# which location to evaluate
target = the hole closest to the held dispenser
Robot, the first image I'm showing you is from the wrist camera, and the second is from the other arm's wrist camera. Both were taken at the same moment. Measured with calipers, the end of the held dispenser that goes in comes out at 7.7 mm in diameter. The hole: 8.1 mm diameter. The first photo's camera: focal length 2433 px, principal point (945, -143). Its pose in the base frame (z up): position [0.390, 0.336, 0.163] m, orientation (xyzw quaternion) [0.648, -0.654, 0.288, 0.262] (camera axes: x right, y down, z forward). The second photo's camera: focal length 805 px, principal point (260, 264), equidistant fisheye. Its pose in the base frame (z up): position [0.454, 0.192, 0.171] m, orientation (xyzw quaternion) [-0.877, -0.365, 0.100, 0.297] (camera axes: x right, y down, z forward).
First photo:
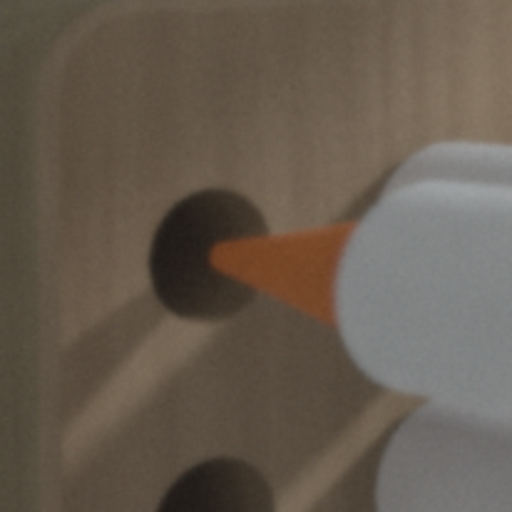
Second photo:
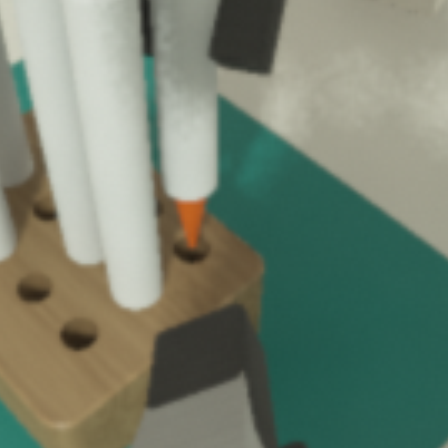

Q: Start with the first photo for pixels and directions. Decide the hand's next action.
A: It's lined up and straight, so slide it straight in.
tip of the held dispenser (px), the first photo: (222, 256)
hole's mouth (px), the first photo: (211, 255)
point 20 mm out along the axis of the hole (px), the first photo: (399, 284)
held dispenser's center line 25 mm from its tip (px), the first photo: (468, 292)
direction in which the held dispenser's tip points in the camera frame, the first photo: [-0.72, 0.04, 0.69]
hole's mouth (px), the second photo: (192, 248)
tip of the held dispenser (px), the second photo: (192, 244)
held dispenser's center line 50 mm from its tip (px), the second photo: (186, 69)
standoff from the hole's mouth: 1 mm
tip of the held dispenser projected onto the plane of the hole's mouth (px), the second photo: (192, 248)
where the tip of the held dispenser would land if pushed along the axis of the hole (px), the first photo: (210, 254)
